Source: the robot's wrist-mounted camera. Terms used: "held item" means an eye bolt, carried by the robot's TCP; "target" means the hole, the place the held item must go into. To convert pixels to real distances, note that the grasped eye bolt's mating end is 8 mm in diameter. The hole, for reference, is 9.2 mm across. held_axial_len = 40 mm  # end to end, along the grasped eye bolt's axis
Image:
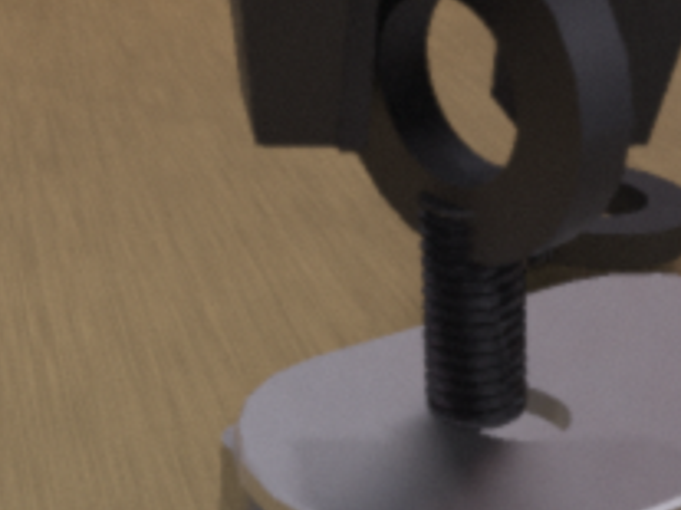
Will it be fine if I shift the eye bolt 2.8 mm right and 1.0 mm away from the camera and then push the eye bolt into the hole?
No. Swing the eye bolt's top 6° right and 5° away from the camera, pivoting on its tip. Then make that move, and slide it straight in.

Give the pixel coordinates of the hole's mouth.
(511, 410)

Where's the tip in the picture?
(475, 404)

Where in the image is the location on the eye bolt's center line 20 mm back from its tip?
(471, 173)

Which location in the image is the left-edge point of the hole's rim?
(452, 402)

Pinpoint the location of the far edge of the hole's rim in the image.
(513, 384)

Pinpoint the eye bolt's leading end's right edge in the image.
(526, 407)

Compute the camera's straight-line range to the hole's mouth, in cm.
12.4 cm

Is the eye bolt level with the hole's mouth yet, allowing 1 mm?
Yes

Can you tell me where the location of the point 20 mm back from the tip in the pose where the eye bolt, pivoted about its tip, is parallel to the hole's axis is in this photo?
(501, 167)

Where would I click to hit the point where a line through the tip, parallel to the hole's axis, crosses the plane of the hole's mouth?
(475, 411)
